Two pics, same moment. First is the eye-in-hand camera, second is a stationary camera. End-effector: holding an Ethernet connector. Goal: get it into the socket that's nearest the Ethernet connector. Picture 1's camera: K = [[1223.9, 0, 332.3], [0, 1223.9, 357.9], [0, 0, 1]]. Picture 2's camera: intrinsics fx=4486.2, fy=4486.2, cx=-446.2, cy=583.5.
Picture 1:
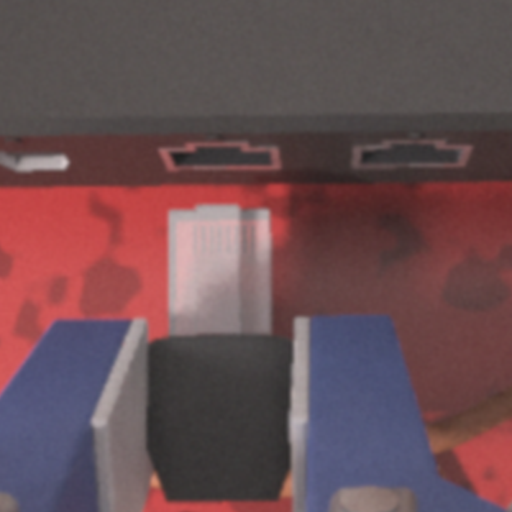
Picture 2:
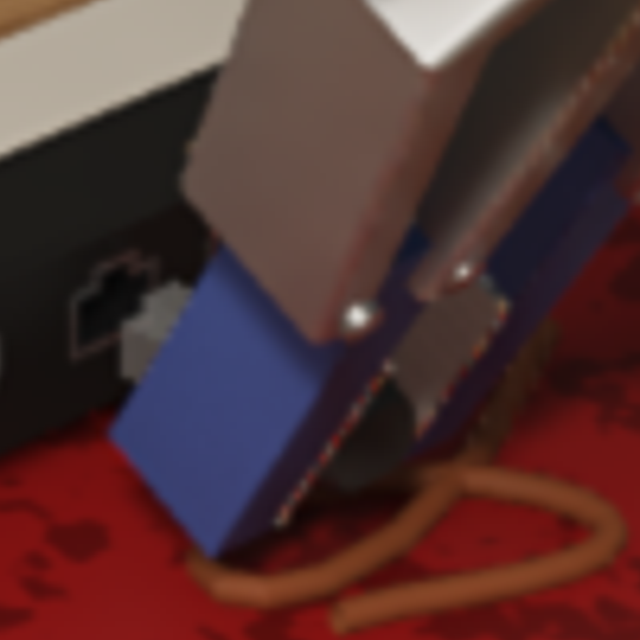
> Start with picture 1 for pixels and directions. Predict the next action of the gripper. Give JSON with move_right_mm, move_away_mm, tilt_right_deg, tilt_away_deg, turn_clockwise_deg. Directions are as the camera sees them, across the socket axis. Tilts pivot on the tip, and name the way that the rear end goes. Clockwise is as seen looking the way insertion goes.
{"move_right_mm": 0.0, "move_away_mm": 0.0, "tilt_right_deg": 0, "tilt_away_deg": 0, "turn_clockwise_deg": 0}
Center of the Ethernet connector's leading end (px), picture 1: (221, 215)
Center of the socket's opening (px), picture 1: (221, 158)
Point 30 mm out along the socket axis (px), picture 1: (222, 410)
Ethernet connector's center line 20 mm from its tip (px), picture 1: (222, 383)
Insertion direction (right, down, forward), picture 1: [-0.01, -0.99, 0.11]
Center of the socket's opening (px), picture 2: (113, 308)
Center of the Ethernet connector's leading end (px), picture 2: (155, 330)
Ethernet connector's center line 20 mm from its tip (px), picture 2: (284, 397)
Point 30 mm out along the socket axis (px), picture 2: (305, 406)
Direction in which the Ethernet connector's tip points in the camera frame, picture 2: [-0.63, -0.41, 0.66]
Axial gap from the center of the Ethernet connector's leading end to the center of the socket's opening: 6.8 mm
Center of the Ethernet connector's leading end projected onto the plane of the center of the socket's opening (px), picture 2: (113, 309)
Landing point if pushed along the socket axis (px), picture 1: (221, 158)
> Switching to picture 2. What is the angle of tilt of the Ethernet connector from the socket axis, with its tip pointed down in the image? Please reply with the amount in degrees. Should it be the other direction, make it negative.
0
